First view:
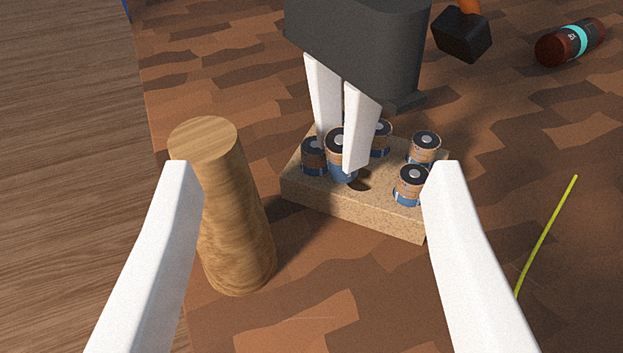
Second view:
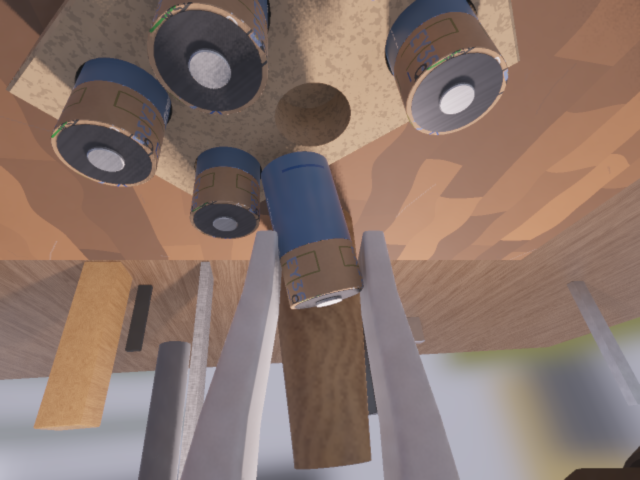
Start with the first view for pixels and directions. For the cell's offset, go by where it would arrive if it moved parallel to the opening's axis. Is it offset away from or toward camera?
Toward
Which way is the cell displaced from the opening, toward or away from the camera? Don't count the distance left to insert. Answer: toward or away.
toward
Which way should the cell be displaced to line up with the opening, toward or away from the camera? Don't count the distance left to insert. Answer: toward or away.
away
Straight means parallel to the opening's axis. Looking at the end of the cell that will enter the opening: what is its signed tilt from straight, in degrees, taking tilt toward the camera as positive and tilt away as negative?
-15.4°
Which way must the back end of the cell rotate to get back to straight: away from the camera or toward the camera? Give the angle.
Away from the camera, 15.4°
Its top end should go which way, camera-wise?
Away from the camera.
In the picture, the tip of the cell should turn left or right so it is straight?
left
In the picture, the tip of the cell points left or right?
right
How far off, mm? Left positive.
15.7 mm
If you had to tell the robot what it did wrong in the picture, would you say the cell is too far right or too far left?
I'd say it's too far left.
